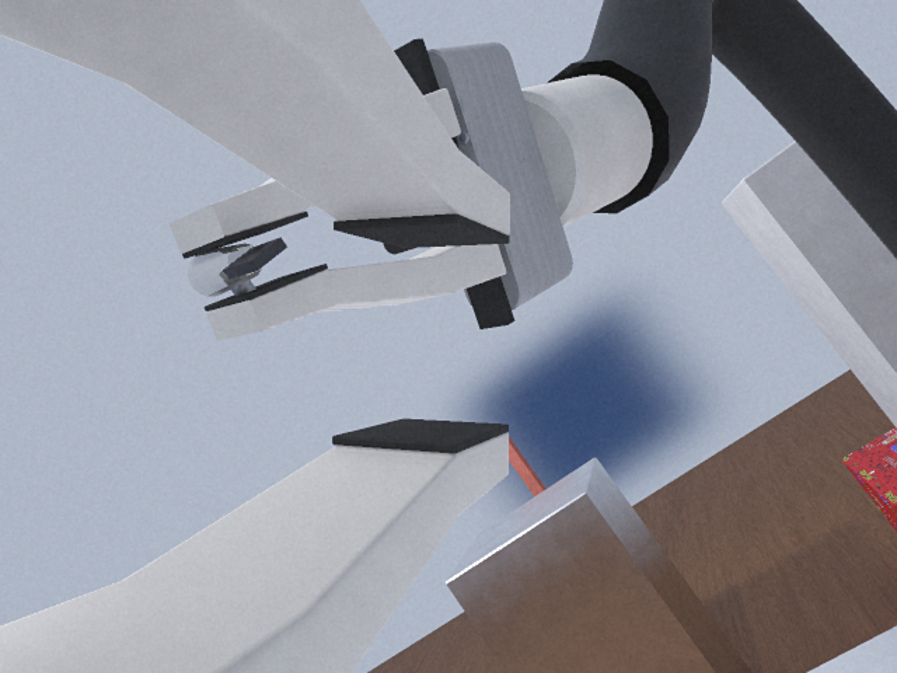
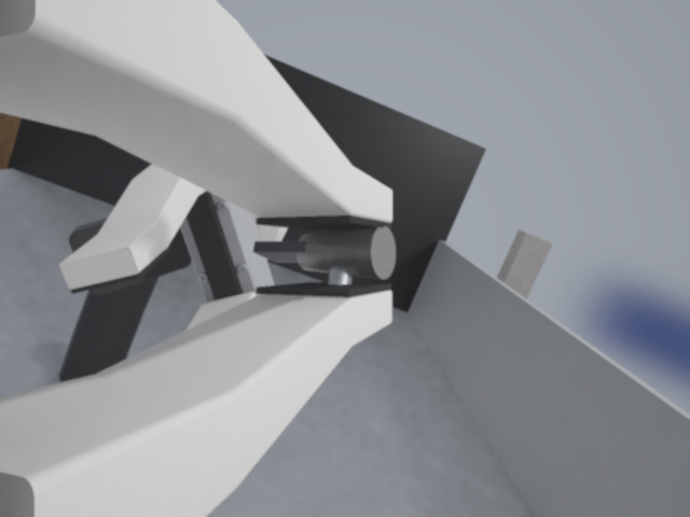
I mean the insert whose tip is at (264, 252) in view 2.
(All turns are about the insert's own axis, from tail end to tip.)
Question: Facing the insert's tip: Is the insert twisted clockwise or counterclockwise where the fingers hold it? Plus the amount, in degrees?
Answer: counterclockwise, 16°
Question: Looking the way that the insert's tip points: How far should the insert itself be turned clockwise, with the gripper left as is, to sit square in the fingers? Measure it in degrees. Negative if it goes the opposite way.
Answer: -16
